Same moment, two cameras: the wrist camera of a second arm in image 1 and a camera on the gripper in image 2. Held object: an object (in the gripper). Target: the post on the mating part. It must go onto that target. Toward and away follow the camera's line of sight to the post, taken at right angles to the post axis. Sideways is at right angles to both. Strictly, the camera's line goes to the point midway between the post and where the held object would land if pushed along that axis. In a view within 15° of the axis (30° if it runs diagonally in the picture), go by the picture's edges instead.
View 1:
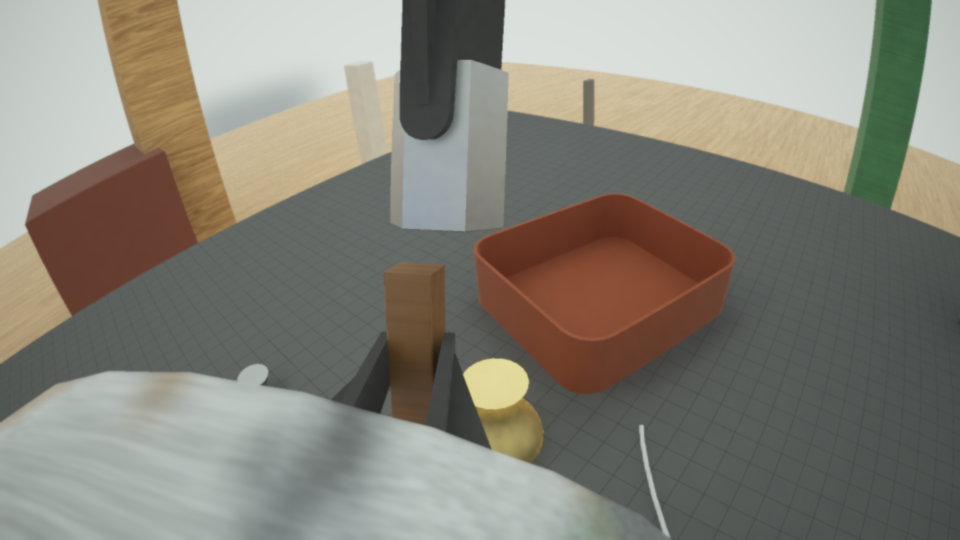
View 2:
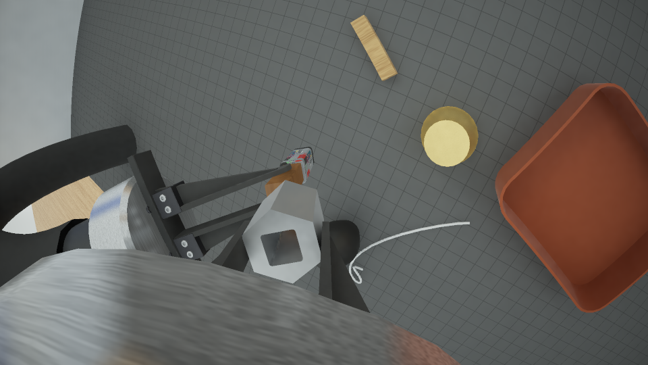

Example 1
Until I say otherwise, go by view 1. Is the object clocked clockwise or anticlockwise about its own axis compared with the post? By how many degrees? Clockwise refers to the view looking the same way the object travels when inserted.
4.0° anticlockwise
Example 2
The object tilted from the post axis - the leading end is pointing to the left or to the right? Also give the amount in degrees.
1.7° left
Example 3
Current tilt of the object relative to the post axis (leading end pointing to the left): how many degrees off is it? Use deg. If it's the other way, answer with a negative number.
1.7
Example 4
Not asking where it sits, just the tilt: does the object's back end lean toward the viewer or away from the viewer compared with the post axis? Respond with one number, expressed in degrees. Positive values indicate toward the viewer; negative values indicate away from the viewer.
-1.3
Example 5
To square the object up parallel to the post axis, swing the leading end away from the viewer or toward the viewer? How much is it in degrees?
1.3° away
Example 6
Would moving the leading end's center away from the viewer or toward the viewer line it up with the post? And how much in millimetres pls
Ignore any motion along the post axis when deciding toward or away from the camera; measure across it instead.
6 mm toward
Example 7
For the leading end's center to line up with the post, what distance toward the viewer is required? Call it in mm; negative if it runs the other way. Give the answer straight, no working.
6
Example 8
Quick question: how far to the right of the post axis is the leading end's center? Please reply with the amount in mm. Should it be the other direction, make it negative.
8
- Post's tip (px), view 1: (415, 268)
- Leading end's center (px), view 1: (445, 225)
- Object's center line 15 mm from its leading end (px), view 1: (446, 169)
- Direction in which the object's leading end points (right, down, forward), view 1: [-0.03, 0.98, 0.19]
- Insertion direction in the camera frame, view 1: [-0.01, 0.98, 0.22]
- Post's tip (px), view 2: (278, 195)
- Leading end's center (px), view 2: (293, 210)
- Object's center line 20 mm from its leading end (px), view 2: (288, 226)
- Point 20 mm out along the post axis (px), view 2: (270, 207)
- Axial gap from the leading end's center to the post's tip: 10 mm
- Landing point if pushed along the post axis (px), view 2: (296, 203)
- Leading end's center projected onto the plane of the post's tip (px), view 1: (445, 263)
